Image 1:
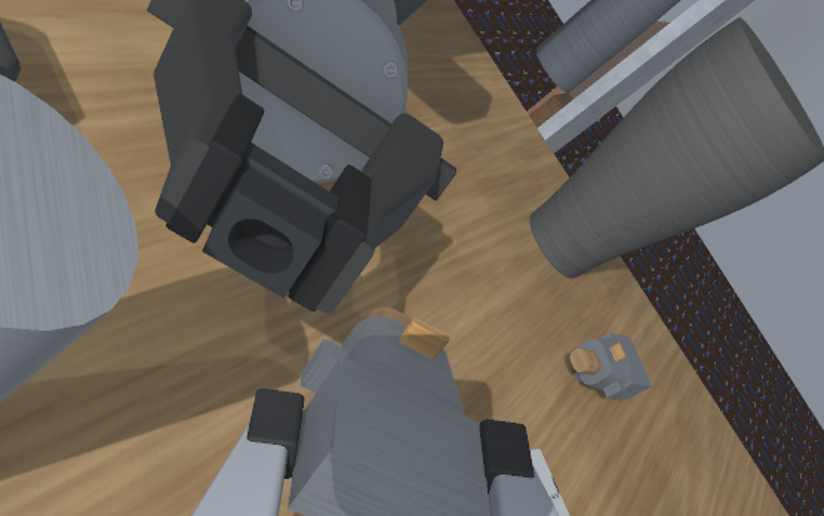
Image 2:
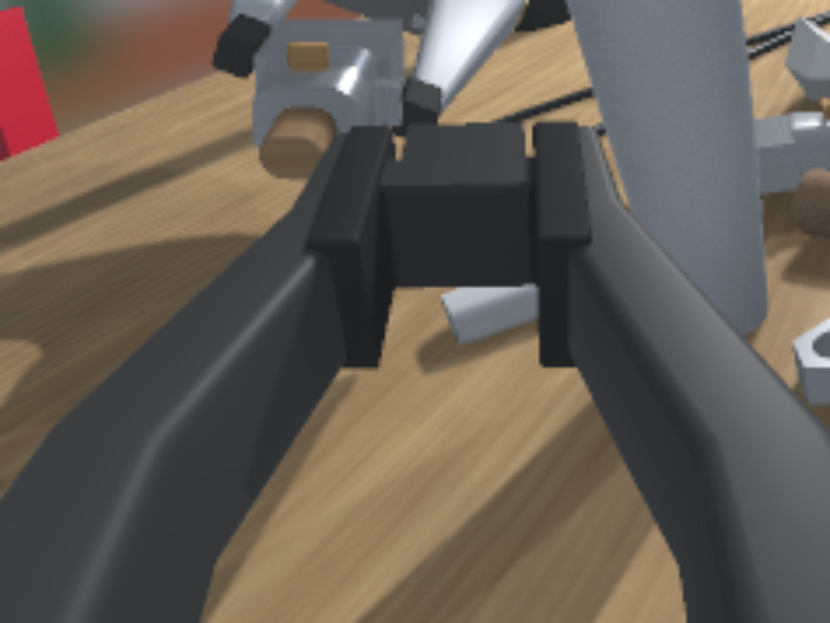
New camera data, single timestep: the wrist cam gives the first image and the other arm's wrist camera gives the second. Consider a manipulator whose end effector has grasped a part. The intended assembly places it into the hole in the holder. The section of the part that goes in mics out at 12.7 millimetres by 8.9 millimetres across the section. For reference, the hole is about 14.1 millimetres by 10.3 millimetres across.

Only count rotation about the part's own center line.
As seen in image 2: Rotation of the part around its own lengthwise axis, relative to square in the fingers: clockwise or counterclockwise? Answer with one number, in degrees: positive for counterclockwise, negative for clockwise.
21

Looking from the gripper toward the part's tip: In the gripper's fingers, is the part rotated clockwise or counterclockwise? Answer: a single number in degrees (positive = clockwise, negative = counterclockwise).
21

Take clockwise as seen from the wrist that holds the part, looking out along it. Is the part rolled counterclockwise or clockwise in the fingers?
Clockwise

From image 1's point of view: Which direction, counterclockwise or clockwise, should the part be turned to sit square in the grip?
Counterclockwise
